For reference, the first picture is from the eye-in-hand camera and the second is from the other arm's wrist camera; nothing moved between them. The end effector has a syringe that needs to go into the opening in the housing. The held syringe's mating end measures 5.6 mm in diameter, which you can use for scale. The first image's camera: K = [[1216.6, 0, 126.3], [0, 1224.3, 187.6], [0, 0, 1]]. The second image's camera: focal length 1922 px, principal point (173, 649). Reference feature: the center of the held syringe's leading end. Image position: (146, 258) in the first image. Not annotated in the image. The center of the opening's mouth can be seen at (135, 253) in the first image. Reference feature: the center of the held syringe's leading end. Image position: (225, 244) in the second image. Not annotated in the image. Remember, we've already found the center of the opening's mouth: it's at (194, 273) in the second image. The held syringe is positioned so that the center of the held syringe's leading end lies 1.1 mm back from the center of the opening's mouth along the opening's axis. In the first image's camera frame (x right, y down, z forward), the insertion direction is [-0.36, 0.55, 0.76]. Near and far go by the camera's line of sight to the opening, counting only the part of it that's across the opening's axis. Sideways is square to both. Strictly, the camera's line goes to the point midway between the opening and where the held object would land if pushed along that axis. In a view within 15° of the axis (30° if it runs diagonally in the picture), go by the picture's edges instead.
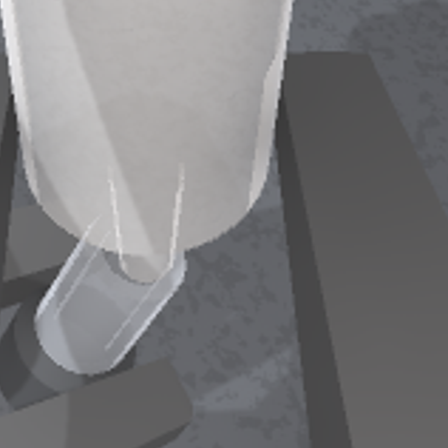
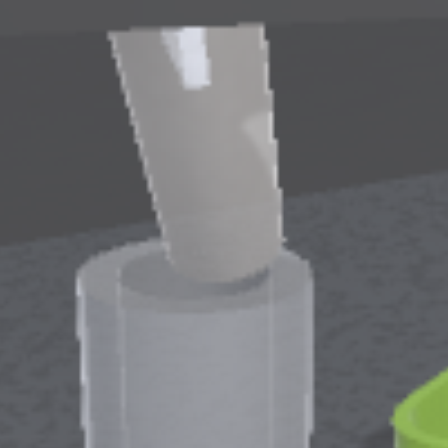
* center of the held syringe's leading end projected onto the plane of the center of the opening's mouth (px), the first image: (141, 265)
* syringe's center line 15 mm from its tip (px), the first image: (146, 154)
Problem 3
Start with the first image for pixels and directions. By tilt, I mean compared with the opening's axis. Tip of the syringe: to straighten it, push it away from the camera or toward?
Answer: Toward
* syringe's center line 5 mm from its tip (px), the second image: (205, 135)
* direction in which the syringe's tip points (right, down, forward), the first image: [0.02, 0.55, 0.84]
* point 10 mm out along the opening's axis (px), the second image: (189, 4)
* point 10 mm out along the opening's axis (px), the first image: (182, 187)
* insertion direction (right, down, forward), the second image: [0.02, 0.87, 0.50]
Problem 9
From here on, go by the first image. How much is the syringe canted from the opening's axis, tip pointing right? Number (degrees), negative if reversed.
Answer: 17
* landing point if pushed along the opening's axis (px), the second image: (225, 273)
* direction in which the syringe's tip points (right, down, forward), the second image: [0.16, 0.63, 0.76]
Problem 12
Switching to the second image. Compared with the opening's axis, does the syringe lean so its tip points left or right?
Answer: right
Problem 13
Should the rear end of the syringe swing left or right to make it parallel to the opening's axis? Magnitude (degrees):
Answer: 8° right
